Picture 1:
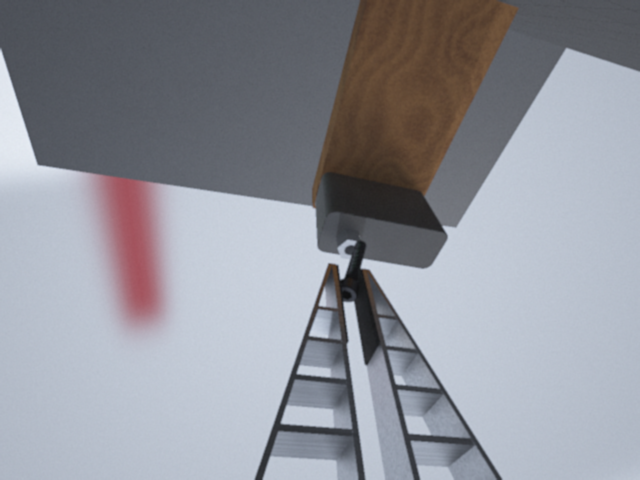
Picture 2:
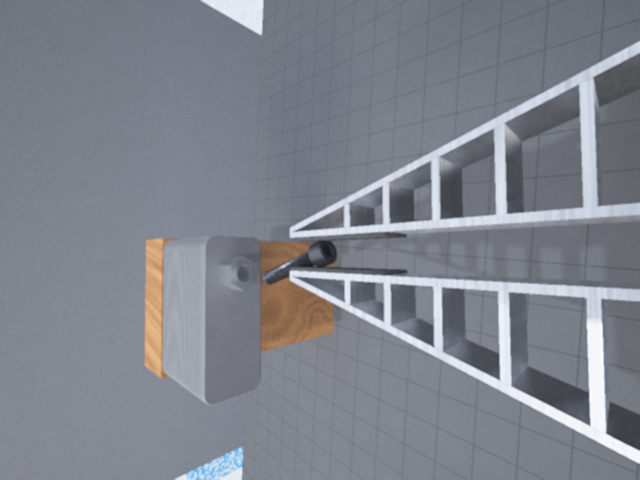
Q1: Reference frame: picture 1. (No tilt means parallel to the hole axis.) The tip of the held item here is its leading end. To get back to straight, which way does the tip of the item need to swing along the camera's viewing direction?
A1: Toward the camera
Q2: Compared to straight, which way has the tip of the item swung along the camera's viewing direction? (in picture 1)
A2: Away from the camera
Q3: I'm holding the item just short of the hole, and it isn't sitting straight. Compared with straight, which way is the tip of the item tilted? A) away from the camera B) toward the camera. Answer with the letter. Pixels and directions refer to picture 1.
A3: A
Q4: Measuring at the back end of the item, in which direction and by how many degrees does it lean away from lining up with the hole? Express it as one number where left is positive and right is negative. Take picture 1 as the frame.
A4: +16°
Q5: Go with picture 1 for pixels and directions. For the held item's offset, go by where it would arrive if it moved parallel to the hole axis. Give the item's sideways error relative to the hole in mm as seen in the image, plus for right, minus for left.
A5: +6 mm
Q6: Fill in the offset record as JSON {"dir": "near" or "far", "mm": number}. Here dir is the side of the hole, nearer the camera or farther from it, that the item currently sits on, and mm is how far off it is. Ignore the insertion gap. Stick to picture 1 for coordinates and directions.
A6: {"dir": "near", "mm": 7}
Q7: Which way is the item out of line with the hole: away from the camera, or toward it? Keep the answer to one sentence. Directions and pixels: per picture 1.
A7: It is out of line toward the camera.
